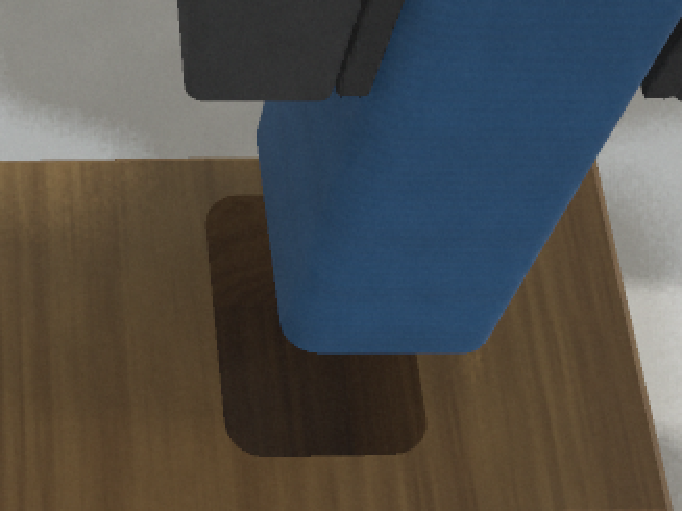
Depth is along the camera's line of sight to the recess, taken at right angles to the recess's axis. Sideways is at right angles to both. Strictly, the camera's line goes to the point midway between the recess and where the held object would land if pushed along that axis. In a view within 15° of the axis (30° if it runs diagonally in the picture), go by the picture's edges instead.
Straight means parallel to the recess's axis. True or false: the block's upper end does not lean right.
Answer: true

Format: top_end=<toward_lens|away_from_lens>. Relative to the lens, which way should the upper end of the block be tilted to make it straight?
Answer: top_end=toward_lens

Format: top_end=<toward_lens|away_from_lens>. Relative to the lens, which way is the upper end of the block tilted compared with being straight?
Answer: top_end=away_from_lens

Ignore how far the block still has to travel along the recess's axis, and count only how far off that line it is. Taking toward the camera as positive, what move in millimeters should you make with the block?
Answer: 4 mm

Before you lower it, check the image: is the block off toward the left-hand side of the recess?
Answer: No

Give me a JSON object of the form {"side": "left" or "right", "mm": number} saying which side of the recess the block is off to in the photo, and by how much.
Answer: {"side": "right", "mm": 1}
